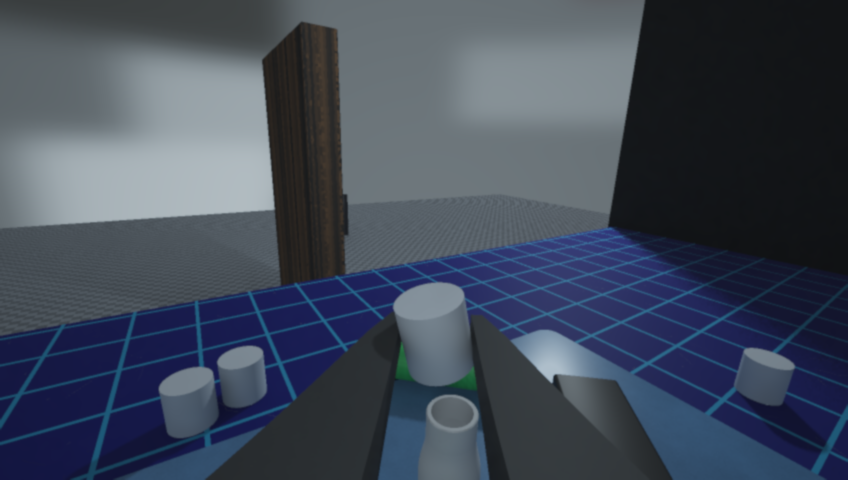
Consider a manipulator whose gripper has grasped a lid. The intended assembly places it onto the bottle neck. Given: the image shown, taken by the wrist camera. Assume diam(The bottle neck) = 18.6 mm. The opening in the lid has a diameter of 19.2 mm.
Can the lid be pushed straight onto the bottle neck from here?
No. Tilt the lid's rear end 11 deg right and 6 deg farther from the camera, pivoting on its lower end. Shift the lid 4.8 mm right and 5.5 mm closer to the camera. Then push it straight on.
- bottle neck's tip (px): (452, 411)
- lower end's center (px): (441, 362)
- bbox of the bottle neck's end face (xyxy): [426, 394, 478, 431]
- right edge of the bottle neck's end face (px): (478, 413)
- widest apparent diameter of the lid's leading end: 67 px
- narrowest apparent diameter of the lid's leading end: 44 px
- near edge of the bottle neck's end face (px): (451, 431)
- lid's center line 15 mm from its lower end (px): (434, 327)
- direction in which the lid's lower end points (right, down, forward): [0.18, 0.93, 0.33]
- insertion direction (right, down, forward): [-0.03, 0.96, 0.26]
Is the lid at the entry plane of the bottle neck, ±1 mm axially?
no
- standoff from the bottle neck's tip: 15.9 mm
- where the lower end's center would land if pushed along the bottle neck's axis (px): (439, 399)
